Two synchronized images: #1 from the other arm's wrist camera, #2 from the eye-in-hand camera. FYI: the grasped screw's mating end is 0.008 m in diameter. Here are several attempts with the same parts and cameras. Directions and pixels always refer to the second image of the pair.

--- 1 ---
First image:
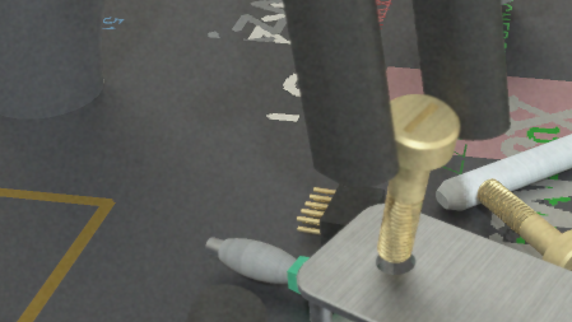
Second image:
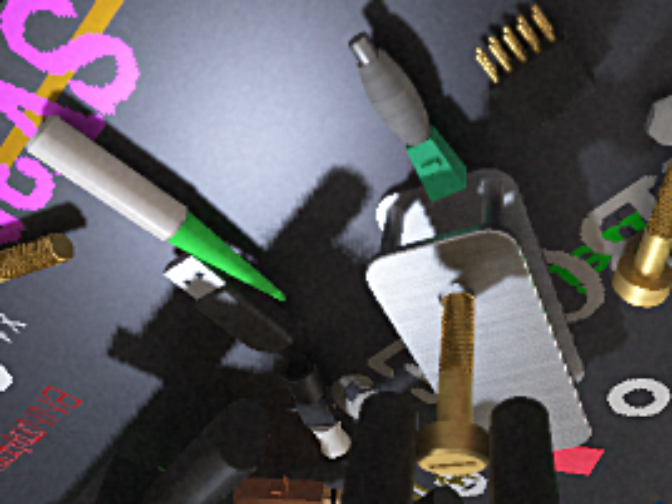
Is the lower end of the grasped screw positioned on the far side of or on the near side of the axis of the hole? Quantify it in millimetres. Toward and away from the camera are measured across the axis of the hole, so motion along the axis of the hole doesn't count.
near side, 1.4 mm
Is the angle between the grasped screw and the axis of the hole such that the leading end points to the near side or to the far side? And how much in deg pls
near side, 14°
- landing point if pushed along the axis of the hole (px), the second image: (459, 293)
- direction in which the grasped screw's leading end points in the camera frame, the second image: [0.03, -0.87, 0.49]

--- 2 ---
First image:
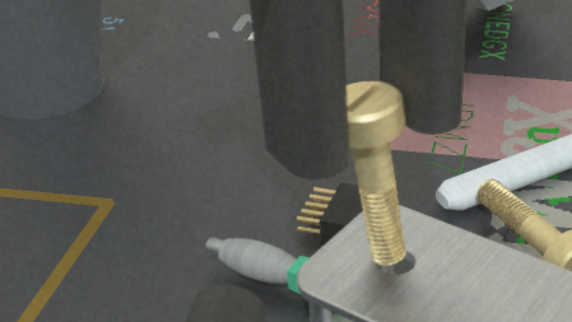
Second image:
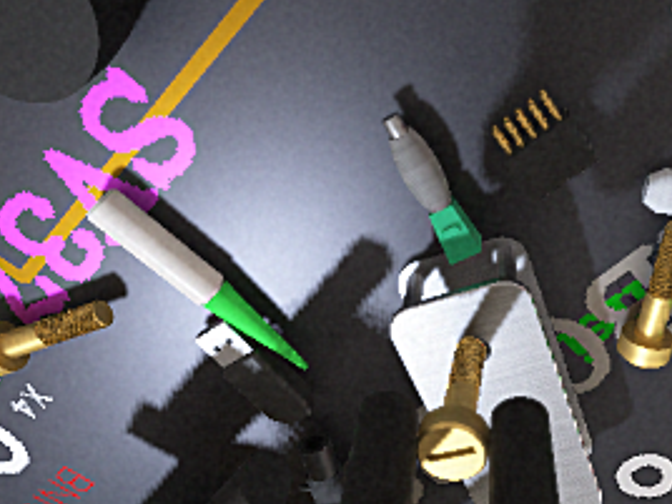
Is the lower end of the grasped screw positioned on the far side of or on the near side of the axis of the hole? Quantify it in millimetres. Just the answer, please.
near side, 1.5 mm
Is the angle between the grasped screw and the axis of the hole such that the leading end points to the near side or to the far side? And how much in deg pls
far side, 4°
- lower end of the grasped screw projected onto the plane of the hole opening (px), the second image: (470, 346)
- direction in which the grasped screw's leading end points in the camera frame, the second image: [0.10, -0.51, 0.86]

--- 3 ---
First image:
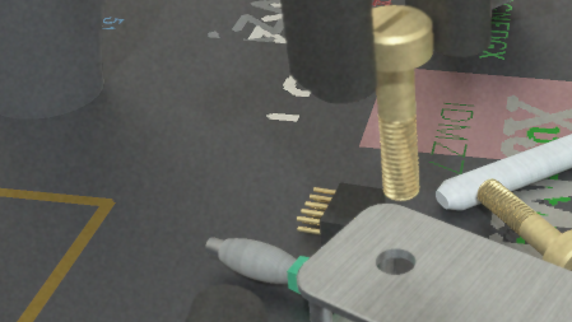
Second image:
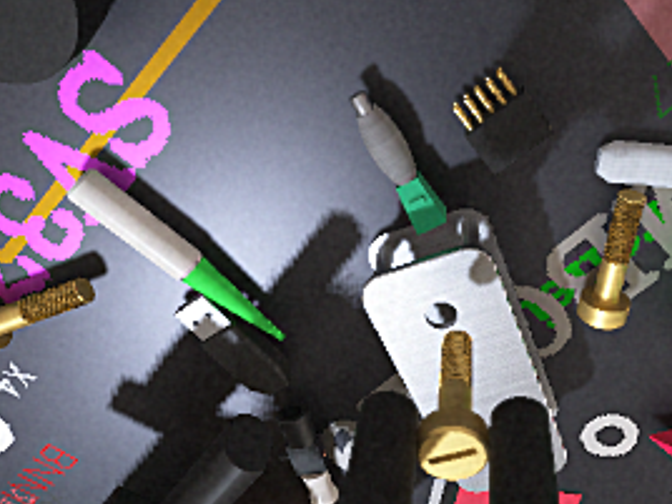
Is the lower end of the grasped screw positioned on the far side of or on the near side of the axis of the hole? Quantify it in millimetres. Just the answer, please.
near side, 3.0 mm
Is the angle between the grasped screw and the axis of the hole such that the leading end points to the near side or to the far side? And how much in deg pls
far side, 1°
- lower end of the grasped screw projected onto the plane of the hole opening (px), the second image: (456, 306)
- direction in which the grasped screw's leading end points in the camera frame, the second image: [0.01, -0.57, 0.82]

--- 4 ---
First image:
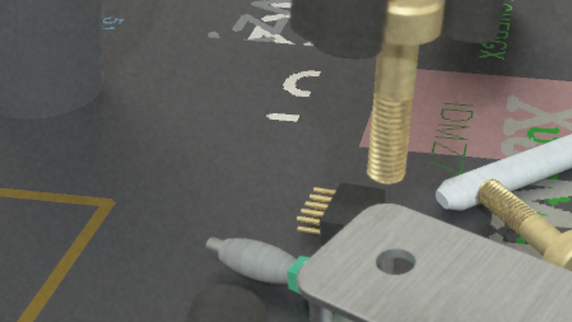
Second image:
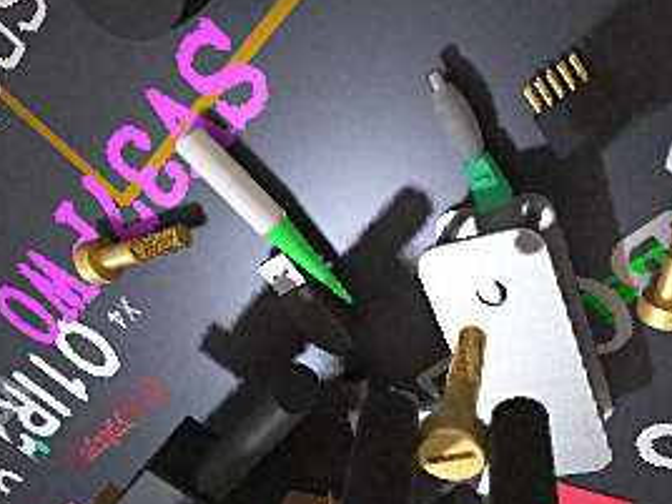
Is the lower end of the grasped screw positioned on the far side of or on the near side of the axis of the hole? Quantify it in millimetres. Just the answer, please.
near side, 1.1 mm
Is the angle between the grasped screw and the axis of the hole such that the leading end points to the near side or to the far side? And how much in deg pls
near side, 2°
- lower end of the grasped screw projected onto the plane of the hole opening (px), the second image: (487, 288)
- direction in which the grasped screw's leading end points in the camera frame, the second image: [0.11, -0.61, 0.79]

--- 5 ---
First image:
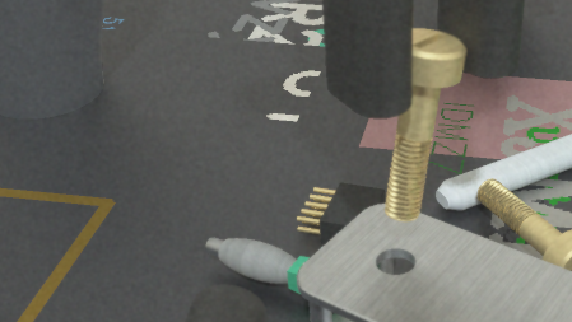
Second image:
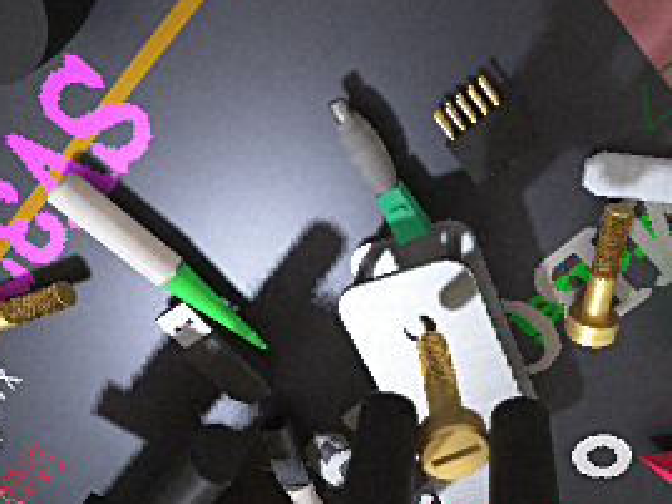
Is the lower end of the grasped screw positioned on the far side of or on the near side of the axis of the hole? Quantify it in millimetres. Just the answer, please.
near side, 3.1 mm
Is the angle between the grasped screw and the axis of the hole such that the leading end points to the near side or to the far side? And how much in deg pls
far side, 1°
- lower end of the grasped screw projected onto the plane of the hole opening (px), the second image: (434, 320)
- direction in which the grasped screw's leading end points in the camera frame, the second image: [-0.16, -0.56, 0.82]

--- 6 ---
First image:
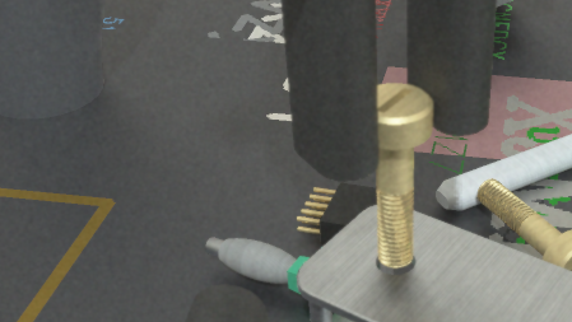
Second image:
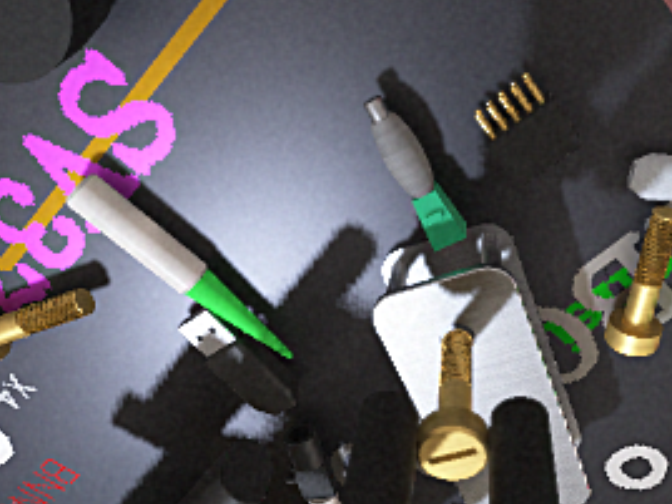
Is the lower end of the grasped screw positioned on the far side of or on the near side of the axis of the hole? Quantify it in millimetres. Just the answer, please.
0.0 mm
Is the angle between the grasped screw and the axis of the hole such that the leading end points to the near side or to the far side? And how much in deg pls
0°
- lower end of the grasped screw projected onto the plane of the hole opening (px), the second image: (457, 338)
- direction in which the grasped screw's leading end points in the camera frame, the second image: [0.01, -0.57, 0.82]
